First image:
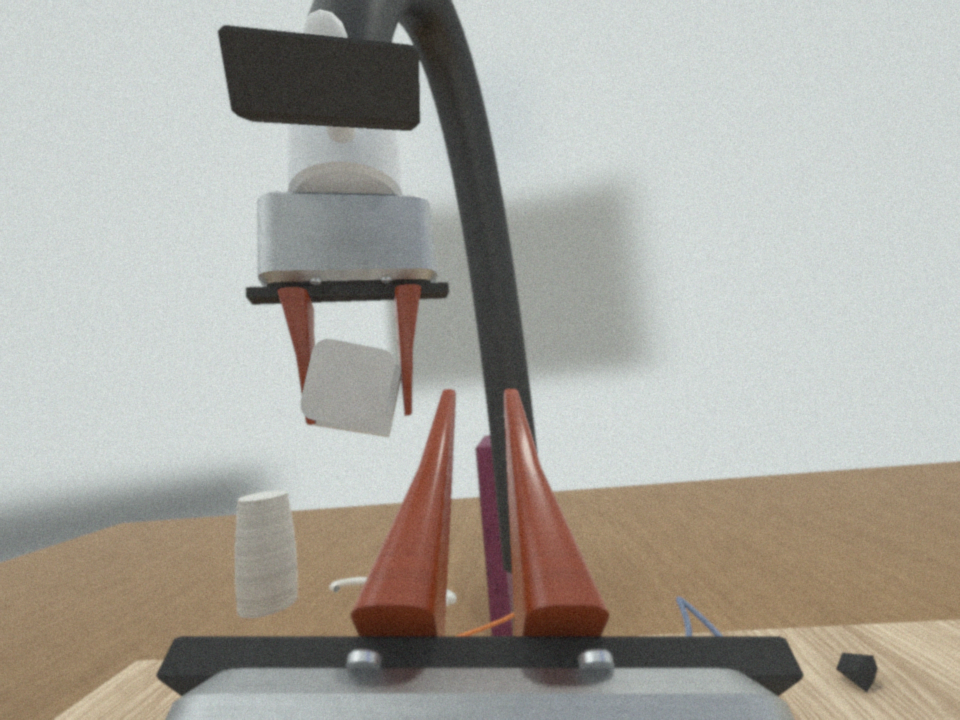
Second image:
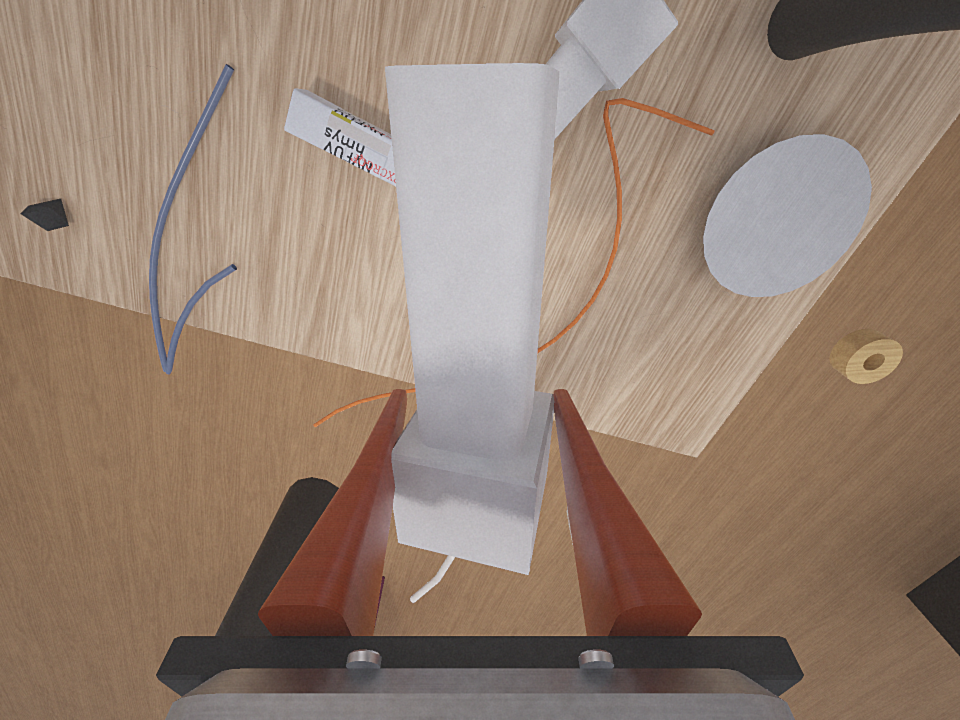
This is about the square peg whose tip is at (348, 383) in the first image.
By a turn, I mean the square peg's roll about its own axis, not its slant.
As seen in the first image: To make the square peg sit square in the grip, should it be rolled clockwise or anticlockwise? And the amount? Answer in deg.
15° anticlockwise

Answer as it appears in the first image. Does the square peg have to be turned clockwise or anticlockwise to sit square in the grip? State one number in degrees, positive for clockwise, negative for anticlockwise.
-15

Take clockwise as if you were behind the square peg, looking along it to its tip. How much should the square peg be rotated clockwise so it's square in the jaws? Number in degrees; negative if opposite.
15

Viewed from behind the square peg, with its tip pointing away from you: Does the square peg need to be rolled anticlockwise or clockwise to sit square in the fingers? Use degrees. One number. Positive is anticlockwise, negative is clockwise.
-15
